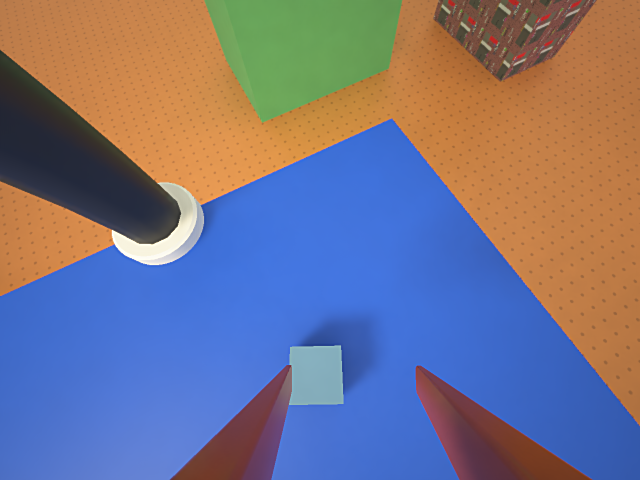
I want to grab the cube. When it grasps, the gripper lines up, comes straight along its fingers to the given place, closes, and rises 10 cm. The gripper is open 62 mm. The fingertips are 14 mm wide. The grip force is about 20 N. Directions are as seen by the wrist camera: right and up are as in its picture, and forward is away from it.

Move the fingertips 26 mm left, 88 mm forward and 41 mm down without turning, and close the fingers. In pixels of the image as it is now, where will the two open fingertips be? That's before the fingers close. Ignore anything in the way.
(270, 376) and (347, 376)

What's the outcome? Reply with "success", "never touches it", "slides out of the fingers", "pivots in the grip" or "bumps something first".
success
